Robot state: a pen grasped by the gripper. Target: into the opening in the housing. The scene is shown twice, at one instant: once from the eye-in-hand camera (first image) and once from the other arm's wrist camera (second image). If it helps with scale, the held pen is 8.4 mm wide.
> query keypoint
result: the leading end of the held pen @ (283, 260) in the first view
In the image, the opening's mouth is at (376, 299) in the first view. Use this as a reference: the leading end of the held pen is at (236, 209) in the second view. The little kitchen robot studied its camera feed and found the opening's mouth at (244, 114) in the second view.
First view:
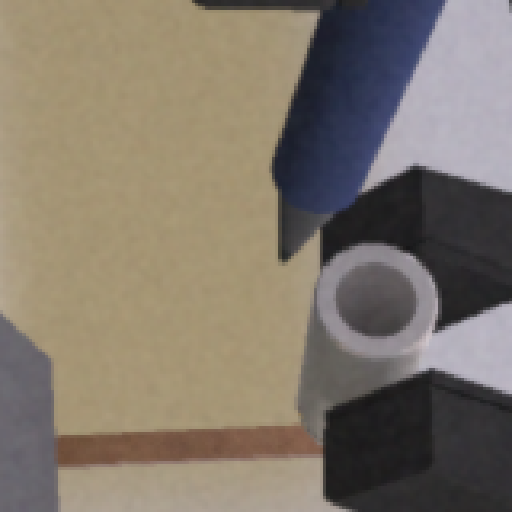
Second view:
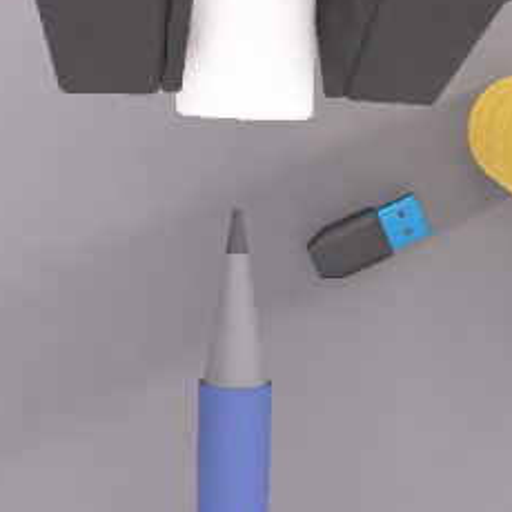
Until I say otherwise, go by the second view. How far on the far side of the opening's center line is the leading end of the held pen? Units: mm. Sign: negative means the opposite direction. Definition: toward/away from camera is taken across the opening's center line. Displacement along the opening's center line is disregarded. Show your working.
The second view: leading end at (236, 209), opening at (244, 114)
The first view: leading end at (283, 260), opening at (376, 299)
Let g be the gap along the axis, d the offset away from the second view's camera, and s the offset to the right in the second view
s ≈ -0.5 mm
In the second view it looks 10.6 mm out along the axis: 1.0 g - 0.06 d = 10.6
In the first view it looks -10.0 mm across the axis (right is positive): -0.93 d + 0.38 s = -10.0
Solving: g = 11.2 mm, d = 10.5 mm
Final answer: +10.5
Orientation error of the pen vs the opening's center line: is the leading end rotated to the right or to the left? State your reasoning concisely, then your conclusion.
Leading end at (236, 209)
30 mm back along its center line: (233, 470)
If it were straight, that would be at (226, 461)
The difference has a component of 6.8 px to the right
At about 8.51 px/mm, that's 6.8 / 8.51 = 0.8 mm
Its tail end leans asin(0.8 / 30) = 2° that way, so its leading end points to the left
Final answer: Left
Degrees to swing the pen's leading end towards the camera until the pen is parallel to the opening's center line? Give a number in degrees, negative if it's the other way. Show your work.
Leading end at (236, 209)
30 mm back along its center line: (233, 470)
If it were straight, that would be at (226, 461)
The difference has a component of 10.0 px nearer to the camera
At about 3.14 px/mm, that's 10.0 / 3.14 = 3.2 mm
Its tail end leans asin(3.2 / 30) = 6° that way, so its leading end points further from the camera
Final answer: +6
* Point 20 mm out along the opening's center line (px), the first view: (397, 216)
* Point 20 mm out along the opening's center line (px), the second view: (238, 307)
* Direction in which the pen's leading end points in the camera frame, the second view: [-0.01, -0.96, -0.28]
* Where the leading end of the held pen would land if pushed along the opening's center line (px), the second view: (239, 108)
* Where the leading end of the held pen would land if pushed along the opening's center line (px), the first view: (278, 305)
